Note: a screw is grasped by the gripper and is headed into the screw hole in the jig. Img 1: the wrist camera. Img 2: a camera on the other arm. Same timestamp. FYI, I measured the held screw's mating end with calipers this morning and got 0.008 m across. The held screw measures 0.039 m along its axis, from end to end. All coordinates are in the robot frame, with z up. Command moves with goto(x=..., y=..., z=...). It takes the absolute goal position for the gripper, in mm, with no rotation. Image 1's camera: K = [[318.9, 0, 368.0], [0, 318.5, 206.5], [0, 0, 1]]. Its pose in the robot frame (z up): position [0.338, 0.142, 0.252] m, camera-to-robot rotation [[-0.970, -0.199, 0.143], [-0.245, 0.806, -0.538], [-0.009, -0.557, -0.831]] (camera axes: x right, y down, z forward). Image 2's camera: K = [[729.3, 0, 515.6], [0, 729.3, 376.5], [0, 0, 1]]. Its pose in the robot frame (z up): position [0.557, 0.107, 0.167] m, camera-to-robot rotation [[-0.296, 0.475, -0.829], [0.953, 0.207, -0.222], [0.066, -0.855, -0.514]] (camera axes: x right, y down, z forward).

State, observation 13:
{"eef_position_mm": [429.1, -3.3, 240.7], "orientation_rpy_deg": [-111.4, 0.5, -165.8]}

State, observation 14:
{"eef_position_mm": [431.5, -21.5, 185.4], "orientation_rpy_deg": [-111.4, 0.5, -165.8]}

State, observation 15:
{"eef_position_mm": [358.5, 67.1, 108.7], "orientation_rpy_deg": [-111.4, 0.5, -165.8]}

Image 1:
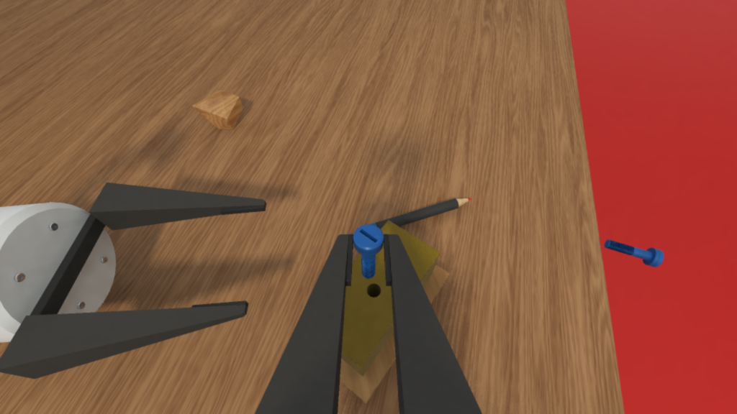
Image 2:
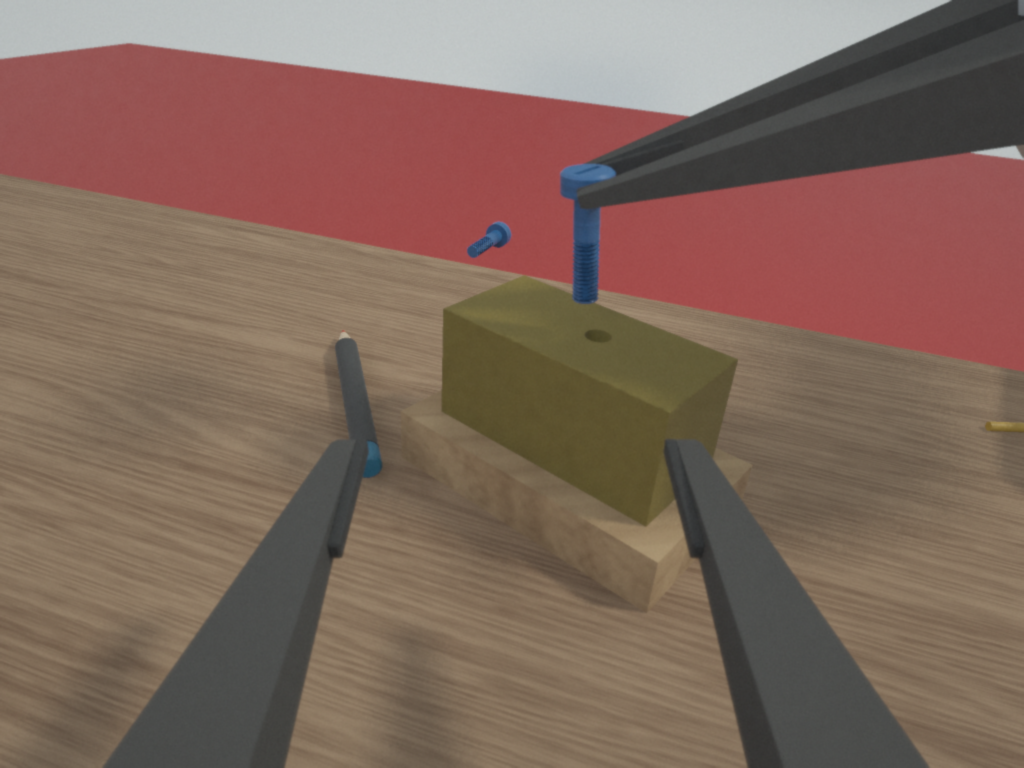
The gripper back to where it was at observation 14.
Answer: goto(x=431.5, y=-21.5, z=185.4)

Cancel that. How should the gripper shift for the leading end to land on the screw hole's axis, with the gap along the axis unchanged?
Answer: goto(x=354.0, y=71.9, z=108.7)
